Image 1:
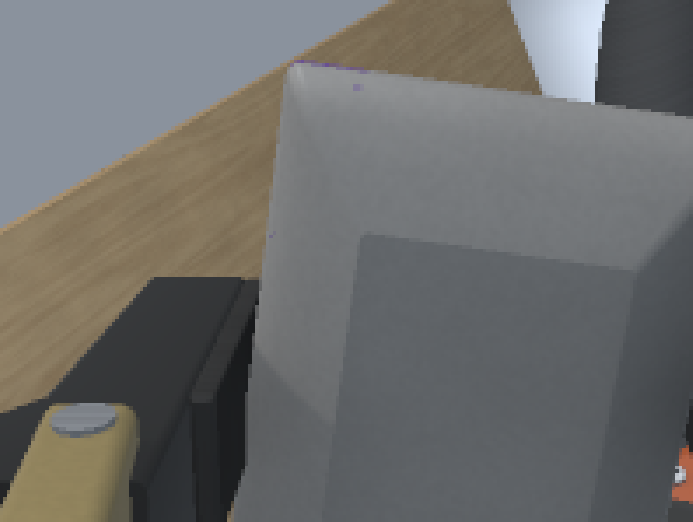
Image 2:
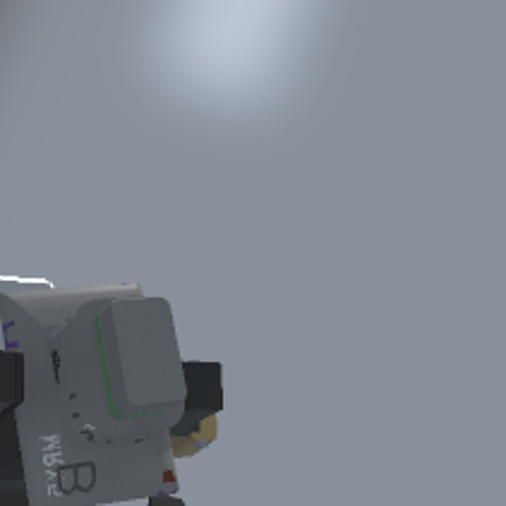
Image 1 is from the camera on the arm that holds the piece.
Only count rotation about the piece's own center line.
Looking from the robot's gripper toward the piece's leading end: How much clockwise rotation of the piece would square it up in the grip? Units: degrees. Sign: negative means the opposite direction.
-9
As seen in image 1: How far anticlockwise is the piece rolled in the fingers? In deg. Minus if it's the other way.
-9
